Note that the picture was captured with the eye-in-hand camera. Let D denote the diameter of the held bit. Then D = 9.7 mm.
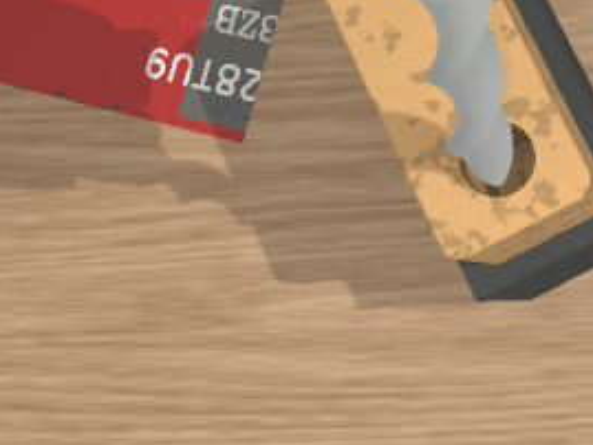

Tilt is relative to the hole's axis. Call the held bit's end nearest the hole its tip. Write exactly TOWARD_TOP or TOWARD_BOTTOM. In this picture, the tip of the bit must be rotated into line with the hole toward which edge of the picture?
TOWARD_TOP

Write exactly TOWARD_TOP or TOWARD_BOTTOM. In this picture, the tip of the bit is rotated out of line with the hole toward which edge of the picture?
TOWARD_BOTTOM

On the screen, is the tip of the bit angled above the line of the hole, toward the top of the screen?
No

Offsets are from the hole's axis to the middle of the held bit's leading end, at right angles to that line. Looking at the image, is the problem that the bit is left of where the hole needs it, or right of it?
It's left of it.

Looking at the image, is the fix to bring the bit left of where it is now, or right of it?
The fix is to bring it right.

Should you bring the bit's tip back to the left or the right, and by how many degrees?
The right, 8°

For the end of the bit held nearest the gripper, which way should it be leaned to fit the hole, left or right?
left

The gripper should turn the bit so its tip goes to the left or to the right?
So the tip goes to the right.

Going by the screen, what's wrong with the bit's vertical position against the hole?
It's low

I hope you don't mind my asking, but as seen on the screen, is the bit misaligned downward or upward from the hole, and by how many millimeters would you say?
Downward, 0.9 mm

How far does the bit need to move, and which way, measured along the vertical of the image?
0.9 mm toward the top
